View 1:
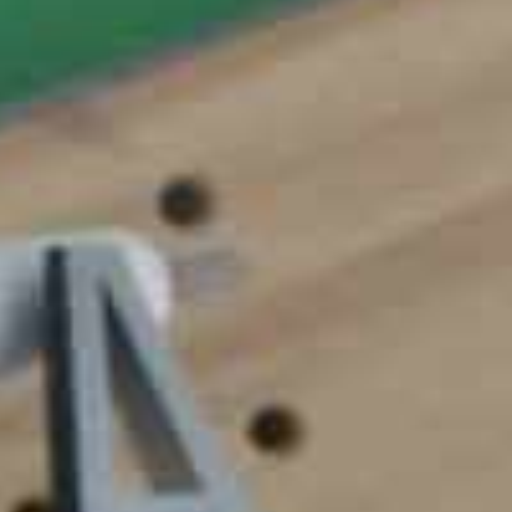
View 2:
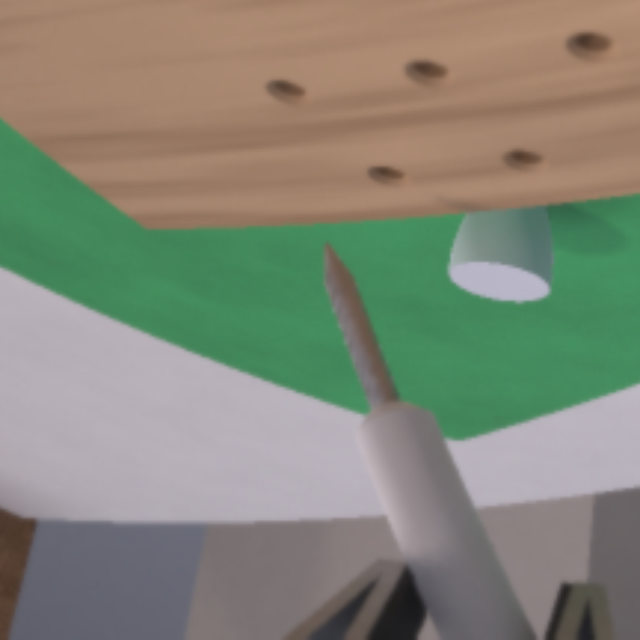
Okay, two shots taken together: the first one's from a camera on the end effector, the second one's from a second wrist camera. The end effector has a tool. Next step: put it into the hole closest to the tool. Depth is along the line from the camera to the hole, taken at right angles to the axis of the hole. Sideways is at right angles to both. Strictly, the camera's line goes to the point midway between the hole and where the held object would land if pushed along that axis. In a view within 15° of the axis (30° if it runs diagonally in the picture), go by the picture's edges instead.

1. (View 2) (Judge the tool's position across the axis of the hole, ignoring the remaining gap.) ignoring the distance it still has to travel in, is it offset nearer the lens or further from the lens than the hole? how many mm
nearer the lens, 2.7 mm
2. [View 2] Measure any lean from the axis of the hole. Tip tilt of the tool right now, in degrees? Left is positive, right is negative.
+27.0°
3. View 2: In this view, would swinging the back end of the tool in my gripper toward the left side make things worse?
No
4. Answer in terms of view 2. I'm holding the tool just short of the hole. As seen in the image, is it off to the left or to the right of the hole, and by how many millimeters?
To the left, 5.6 mm
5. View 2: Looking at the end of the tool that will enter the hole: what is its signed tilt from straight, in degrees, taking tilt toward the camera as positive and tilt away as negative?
-12.3°
